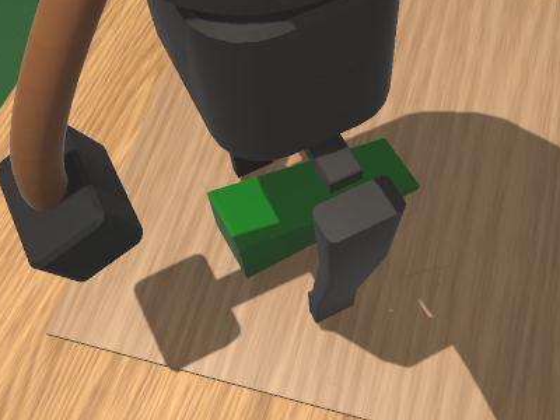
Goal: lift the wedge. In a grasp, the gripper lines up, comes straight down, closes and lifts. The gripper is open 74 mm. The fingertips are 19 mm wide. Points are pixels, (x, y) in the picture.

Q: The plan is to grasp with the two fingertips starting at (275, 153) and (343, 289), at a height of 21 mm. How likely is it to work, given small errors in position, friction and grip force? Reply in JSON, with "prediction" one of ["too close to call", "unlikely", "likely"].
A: {"prediction": "too close to call"}
